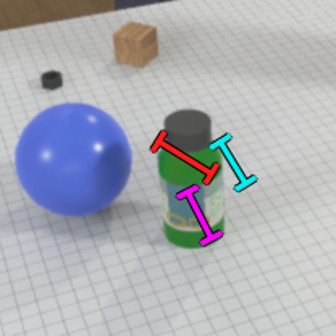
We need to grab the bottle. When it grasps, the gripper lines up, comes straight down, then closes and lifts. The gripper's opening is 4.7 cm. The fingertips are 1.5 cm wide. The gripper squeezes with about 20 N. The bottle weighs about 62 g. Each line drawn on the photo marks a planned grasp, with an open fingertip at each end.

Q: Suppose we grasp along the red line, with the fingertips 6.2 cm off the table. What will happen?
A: It's held firmly, and lifts cleanly.
